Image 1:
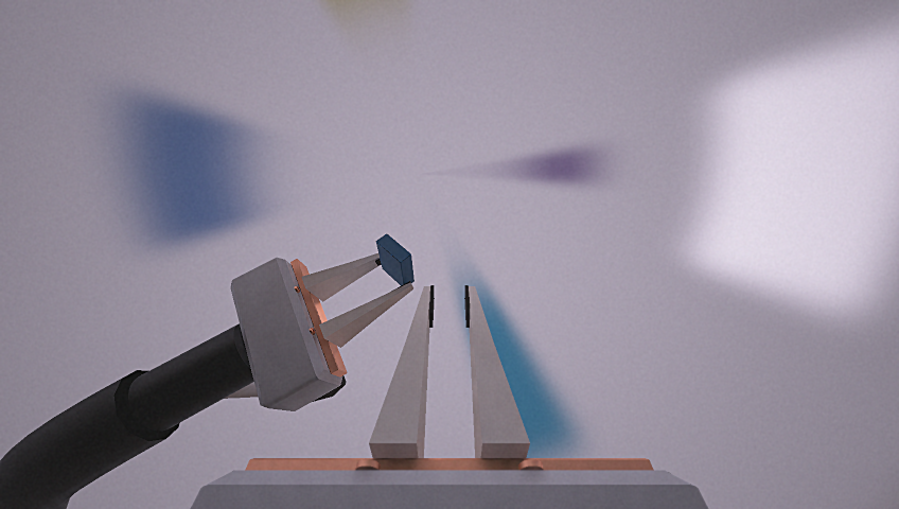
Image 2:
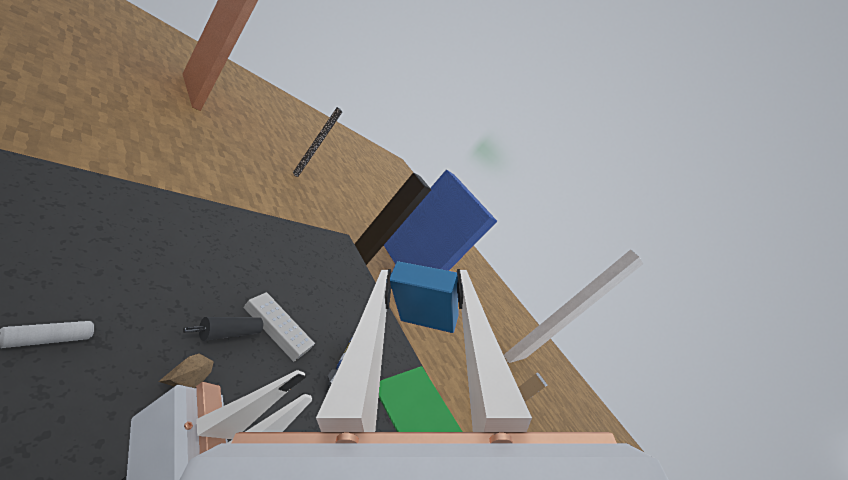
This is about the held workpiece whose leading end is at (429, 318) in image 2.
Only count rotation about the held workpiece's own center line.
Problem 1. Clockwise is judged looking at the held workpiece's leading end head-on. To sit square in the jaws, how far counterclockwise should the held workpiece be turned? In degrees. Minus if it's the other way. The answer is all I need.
-17

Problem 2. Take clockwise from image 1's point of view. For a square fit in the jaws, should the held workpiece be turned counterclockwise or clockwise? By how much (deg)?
Clockwise, 17°

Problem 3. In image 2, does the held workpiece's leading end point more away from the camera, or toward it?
Away

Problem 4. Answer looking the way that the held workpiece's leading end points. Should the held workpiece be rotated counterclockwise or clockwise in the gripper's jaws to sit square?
Counterclockwise

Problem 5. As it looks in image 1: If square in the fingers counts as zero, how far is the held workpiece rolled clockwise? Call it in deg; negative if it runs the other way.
-17
